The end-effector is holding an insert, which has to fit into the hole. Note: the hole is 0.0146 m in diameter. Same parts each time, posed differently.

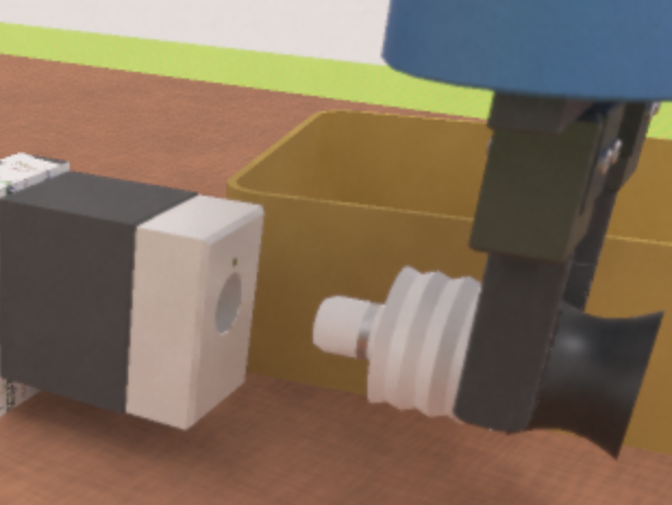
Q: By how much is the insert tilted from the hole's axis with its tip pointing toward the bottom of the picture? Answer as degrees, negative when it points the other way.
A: +1

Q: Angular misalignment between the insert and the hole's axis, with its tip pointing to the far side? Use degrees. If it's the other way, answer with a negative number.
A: -3

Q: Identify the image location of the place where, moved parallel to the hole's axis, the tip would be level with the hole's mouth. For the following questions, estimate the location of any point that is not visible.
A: (233,302)

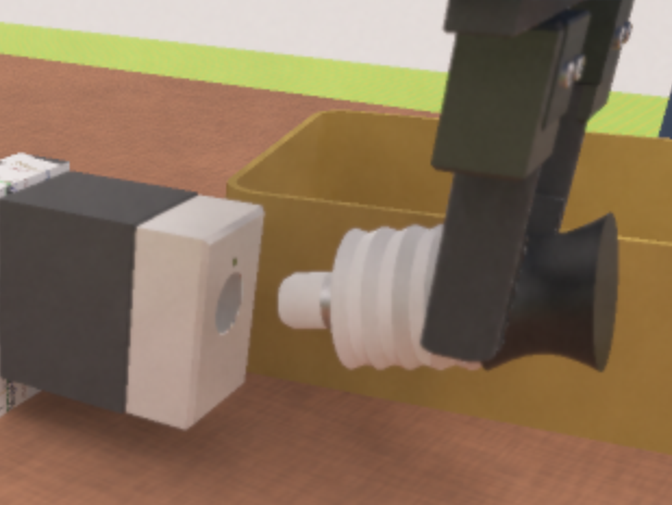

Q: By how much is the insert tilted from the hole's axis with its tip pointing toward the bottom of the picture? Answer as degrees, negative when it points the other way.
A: +13

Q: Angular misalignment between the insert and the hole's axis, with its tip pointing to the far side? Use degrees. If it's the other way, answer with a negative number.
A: +4

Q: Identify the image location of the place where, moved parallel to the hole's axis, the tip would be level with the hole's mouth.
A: (235,290)

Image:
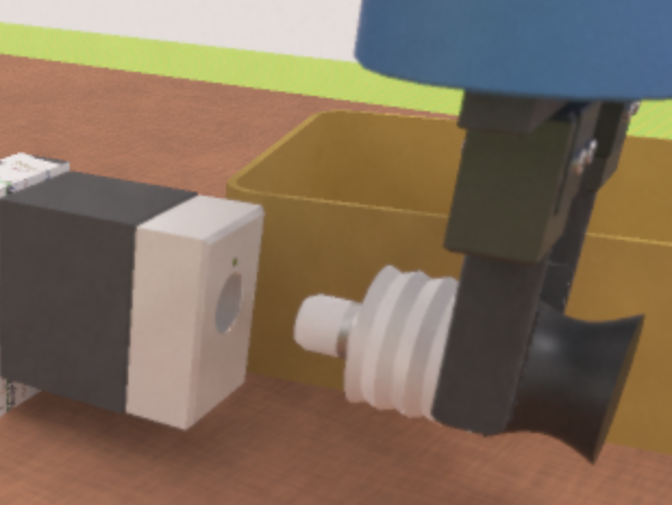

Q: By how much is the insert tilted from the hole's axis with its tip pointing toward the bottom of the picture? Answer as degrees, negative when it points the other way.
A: 0

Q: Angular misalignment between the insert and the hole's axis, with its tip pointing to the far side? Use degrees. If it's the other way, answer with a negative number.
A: 0

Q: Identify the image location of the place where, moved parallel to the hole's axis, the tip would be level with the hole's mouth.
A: (229,303)

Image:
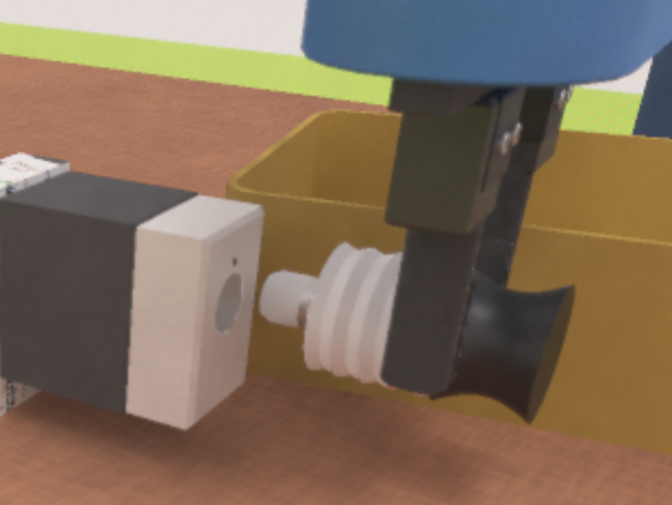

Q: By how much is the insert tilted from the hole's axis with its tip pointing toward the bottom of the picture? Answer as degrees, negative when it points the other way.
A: 0

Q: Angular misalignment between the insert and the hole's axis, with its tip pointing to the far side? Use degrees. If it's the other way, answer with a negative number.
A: 0

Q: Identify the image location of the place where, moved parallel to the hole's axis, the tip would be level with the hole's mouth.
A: (256,292)

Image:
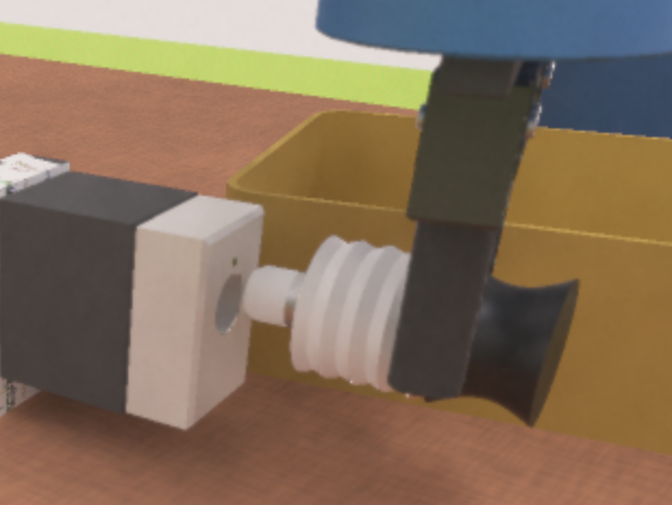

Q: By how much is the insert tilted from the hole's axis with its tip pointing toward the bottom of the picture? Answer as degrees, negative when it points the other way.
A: 0

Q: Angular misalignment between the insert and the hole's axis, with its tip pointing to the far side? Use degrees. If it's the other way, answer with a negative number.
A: -1

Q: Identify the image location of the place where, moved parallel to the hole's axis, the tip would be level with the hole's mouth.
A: (231,286)

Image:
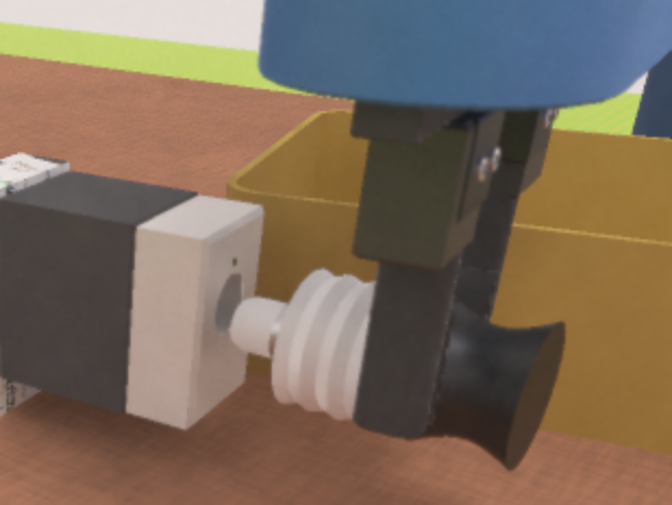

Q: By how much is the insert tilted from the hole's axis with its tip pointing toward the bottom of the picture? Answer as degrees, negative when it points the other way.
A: -1

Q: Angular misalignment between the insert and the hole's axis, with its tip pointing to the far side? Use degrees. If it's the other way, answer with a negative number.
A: +3

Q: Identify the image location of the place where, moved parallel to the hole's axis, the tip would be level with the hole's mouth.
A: (219,316)

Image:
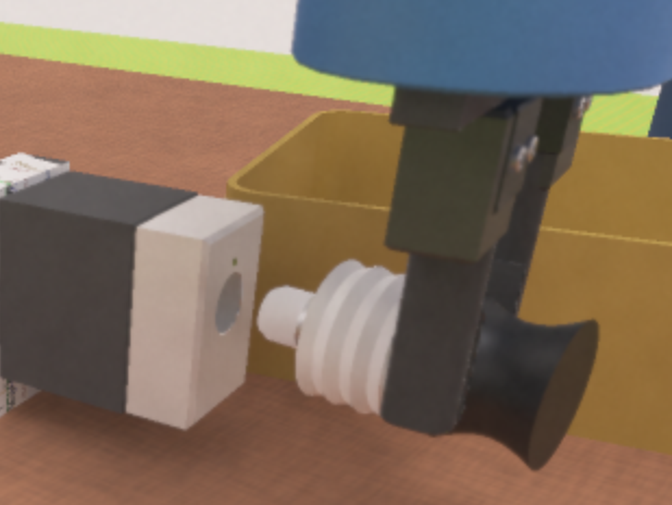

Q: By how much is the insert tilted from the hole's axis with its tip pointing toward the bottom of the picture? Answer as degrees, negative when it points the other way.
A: -3

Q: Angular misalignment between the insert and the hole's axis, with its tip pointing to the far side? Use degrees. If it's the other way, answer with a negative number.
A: +7

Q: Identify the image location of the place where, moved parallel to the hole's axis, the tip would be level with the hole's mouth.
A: (226,301)
